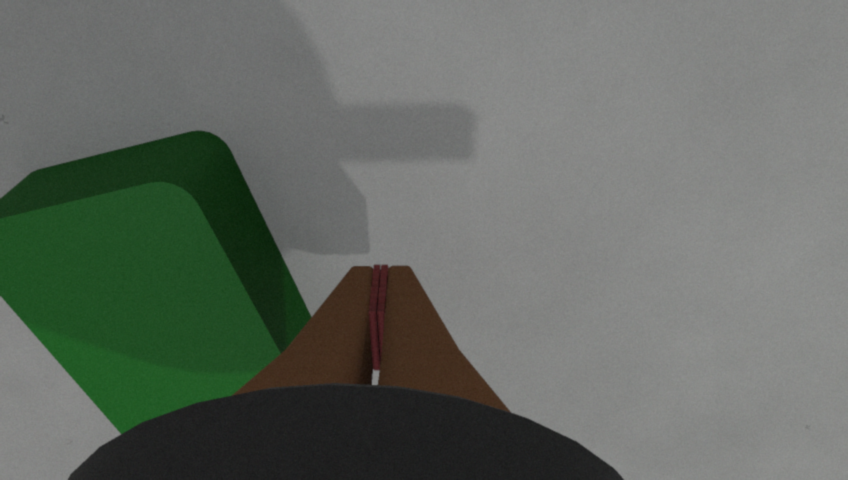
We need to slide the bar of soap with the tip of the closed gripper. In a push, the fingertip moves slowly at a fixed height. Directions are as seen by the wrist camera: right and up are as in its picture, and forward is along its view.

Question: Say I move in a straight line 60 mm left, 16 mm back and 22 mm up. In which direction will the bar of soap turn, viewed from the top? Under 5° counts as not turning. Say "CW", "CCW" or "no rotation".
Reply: CCW

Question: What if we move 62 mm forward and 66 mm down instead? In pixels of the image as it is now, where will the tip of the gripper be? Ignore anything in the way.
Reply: (395, 467)

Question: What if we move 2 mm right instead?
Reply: (393, 292)

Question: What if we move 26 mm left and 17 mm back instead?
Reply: (255, 300)

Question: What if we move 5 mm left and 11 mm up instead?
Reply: (362, 245)
